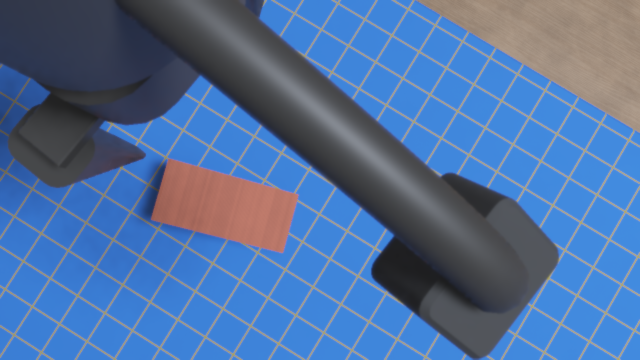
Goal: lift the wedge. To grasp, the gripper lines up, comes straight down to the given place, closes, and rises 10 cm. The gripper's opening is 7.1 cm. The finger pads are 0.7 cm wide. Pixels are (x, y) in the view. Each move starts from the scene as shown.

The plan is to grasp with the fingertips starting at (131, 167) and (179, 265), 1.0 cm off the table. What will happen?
It slips out as the fingers close.

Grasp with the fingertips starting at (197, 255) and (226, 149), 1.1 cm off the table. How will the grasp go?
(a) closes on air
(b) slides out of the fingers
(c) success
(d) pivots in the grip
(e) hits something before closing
c

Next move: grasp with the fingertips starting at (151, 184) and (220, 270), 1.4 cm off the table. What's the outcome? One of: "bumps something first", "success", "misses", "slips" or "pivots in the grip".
slips

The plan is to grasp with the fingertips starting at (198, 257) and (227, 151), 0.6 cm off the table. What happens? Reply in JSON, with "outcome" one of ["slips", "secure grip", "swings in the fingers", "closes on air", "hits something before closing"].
{"outcome": "secure grip"}

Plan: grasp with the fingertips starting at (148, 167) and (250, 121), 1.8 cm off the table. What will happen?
A finger catches its edge, and pushes it aside.

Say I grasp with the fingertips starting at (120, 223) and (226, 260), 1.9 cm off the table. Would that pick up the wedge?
No.

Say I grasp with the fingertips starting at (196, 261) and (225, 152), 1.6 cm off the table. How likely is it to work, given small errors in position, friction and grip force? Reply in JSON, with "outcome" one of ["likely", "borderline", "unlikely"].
{"outcome": "borderline"}

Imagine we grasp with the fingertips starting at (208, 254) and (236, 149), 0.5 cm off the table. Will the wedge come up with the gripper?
Yes.

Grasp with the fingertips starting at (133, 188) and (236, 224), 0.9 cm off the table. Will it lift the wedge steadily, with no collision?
No

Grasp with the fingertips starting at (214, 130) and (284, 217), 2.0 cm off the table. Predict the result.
The fingers miss it, and close on air.
